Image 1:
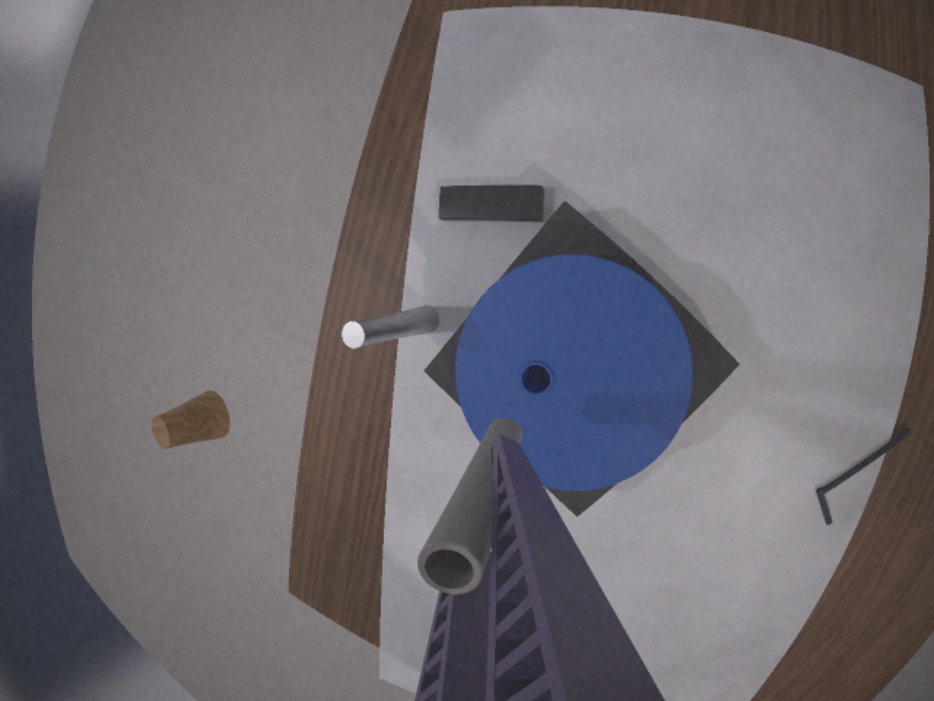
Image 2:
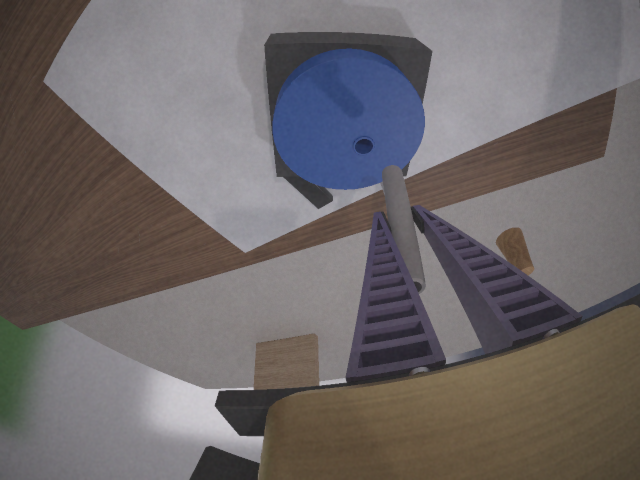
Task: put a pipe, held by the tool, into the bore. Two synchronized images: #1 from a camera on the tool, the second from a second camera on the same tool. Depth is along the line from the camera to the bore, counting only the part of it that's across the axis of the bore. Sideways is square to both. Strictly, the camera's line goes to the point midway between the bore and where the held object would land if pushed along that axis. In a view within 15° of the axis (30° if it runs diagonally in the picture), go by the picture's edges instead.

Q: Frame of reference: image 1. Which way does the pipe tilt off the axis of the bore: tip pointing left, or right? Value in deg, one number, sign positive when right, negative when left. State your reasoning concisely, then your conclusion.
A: Tip at (504, 434)
50 mm back along its center line: (483, 488)
If it were straight, that would be at (458, 490)
The difference has a component of 23.9 px right
At about 3.38 px/mm, that's 23.9 / 3.38 = 7.1 mm
Its rear end leans asin(7.1 / 50) = 8° that way, so its tip points left
So: -8

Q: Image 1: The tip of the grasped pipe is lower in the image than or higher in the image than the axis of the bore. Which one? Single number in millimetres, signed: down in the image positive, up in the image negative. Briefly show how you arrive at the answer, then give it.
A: Tip at (504, 434), bore at (535, 379)
Gap along the axis ≈ 41.6 mm
Pushed straight in, it lands at (527, 405)
Its miss has a component of 26.9 px down in the image
Scale that way ≈ 2.06 px/mm
Offset = 26.9 / 2.06 = 13.1 mm
So: +13.1

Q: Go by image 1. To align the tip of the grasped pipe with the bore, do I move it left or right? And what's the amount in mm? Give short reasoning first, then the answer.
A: Tip at (504, 434), bore at (535, 379)
Gap along the axis ≈ 41.6 mm
Pushed straight in, it lands at (527, 405)
Its miss has a component of 7.1 px left
Scale that way ≈ 2.09 px/mm
Offset = 7.1 / 2.09 = 3.4 mm
So: Right, 3.4 mm

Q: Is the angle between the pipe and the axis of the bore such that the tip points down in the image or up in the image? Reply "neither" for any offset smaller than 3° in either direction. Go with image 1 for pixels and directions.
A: neither
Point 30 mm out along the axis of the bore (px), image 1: (521, 395)
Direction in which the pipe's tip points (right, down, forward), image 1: [0.20, -0.12, 0.97]
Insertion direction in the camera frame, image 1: [0.34, -0.14, 0.93]
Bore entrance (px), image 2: (363, 146)
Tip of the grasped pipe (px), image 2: (392, 174)
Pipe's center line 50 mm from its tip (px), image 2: (401, 225)
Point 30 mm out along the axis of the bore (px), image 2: (370, 170)
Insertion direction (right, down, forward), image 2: [-0.03, -0.76, 0.65]
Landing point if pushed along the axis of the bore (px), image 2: (380, 140)

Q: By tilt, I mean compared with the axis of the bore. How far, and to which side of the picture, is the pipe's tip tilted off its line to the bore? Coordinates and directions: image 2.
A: 4° to the right

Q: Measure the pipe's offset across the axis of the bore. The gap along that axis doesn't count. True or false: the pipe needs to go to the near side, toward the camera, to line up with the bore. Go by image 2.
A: False
